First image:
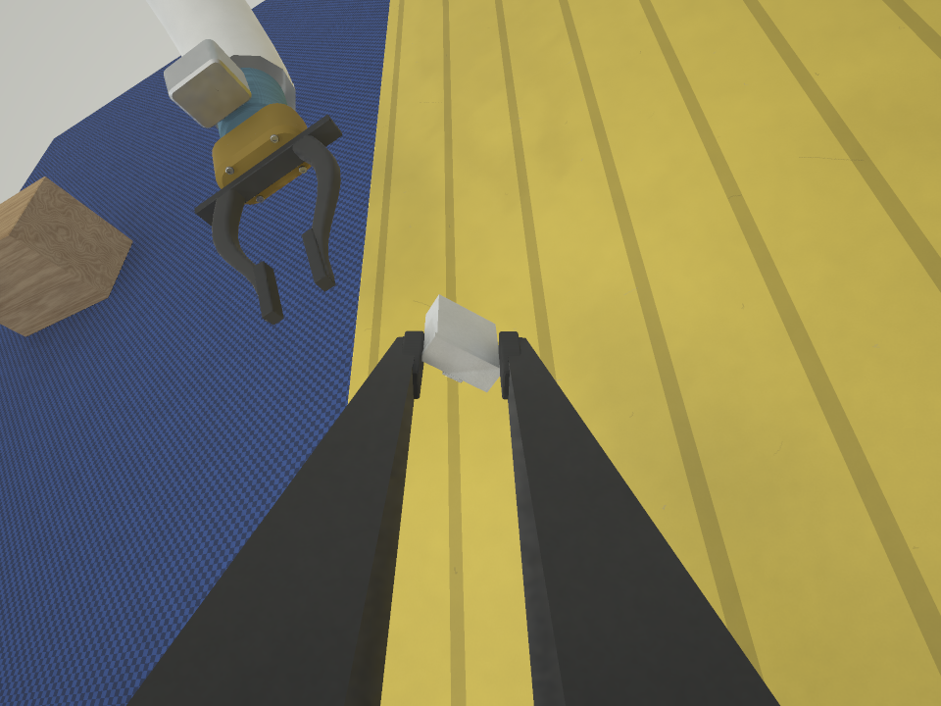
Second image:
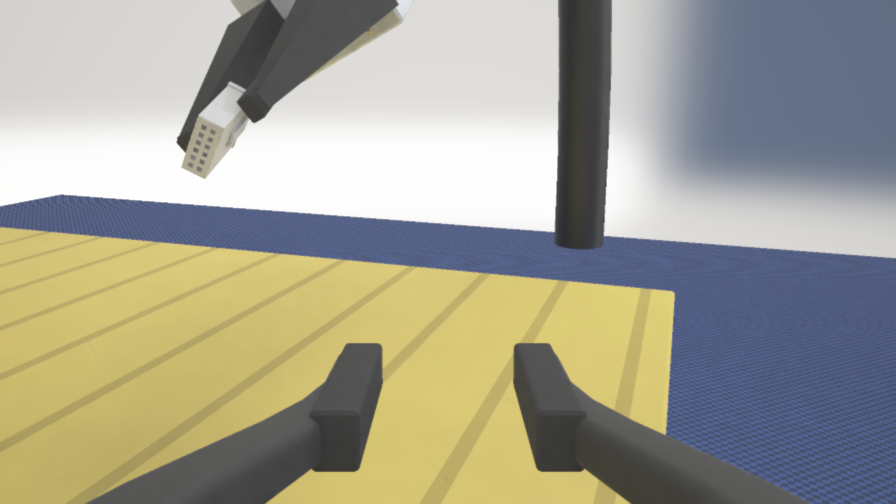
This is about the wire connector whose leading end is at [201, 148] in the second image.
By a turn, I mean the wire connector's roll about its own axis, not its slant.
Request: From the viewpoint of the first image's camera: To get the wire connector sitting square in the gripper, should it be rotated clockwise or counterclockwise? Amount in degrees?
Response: counterclockwise, 30.9°
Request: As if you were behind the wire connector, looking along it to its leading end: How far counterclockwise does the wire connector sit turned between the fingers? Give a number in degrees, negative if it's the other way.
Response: -30.9
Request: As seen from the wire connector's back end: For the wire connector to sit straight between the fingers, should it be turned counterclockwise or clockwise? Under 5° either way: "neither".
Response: counterclockwise
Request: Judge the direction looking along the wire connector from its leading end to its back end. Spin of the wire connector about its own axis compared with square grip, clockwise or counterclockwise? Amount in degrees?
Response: counterclockwise, 30.9°
